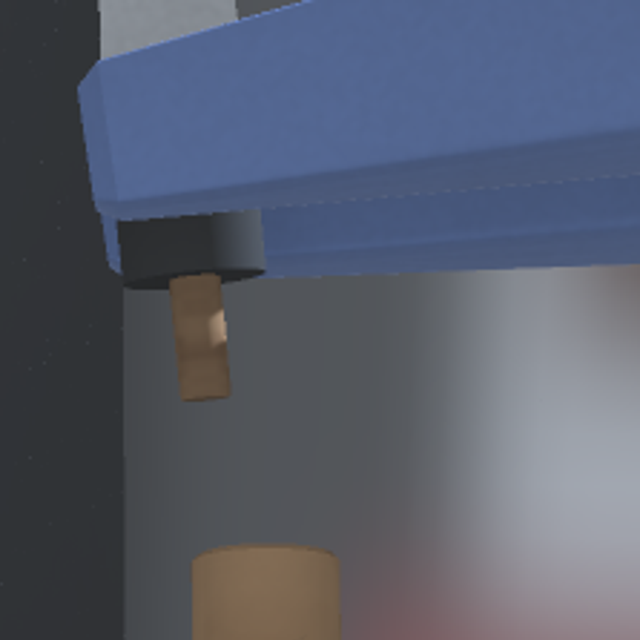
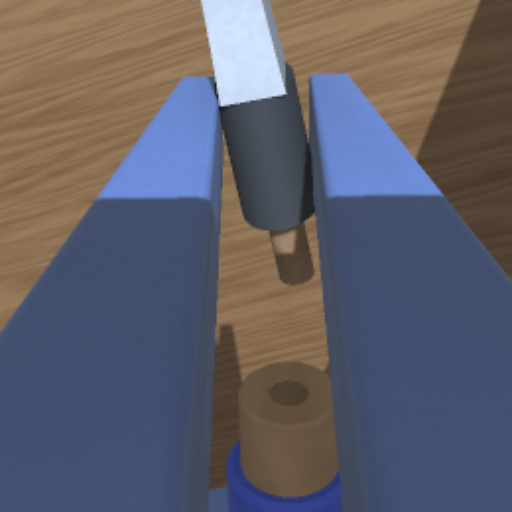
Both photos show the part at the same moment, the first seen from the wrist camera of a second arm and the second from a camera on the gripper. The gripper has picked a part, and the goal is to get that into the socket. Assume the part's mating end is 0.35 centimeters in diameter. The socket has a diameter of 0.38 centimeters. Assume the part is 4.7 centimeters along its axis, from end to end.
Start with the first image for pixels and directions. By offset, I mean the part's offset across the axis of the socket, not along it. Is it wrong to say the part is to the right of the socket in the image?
Yes
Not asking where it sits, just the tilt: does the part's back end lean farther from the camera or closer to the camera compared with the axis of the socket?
closer
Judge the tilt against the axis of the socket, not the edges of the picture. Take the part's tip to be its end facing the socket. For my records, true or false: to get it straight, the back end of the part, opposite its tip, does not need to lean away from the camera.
False
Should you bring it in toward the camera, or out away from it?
In toward the camera
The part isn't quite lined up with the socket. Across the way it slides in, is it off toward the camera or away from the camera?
away
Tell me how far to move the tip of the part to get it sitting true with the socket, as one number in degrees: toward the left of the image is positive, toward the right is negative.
5°
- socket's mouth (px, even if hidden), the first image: [265, 556]
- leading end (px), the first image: [206, 398]
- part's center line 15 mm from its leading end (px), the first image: [183, 171]
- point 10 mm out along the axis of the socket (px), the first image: [264, 409]
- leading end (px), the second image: [297, 275]
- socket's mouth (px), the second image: [288, 391]
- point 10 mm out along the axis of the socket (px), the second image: [287, 310]
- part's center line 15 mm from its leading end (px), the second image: [266, 139]
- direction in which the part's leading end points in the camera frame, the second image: [0.21, 0.91, 0.35]
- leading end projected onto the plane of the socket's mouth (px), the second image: [298, 365]
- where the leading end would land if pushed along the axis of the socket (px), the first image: [207, 560]
